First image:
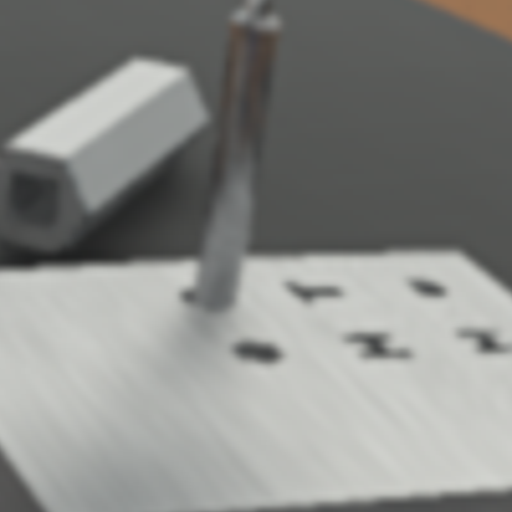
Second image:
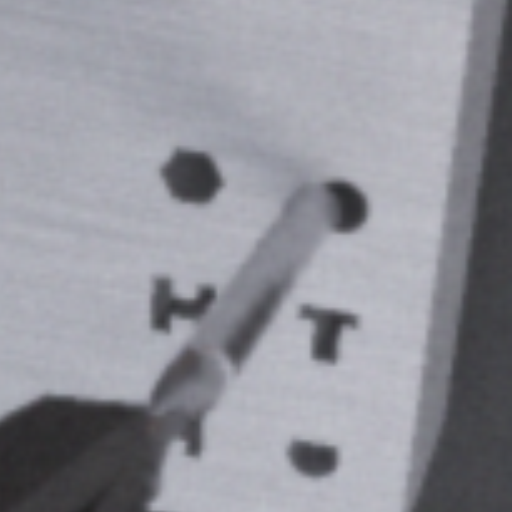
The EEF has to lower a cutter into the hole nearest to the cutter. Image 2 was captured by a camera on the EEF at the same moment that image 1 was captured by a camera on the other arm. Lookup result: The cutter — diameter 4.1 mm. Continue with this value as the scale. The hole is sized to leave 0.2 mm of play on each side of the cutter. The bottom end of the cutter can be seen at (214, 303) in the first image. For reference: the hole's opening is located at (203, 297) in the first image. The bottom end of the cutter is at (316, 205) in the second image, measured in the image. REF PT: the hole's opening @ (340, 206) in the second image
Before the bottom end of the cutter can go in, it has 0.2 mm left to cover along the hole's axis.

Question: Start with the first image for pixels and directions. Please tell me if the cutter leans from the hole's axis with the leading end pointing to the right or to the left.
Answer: left
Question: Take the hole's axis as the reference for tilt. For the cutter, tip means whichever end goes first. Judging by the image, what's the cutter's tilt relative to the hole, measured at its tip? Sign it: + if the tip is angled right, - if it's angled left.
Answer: -2°
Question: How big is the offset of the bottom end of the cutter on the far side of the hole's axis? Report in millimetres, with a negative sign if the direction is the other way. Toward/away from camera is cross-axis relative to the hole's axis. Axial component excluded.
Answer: -1.5
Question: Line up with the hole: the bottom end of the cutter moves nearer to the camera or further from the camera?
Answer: further
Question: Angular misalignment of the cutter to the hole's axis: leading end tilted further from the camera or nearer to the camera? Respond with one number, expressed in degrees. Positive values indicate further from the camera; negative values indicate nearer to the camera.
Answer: +1
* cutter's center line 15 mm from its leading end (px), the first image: (237, 149)
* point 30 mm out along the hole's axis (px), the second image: (231, 388)
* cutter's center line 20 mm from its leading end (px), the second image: (236, 322)
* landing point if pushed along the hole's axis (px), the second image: (317, 204)
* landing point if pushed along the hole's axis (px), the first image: (214, 305)
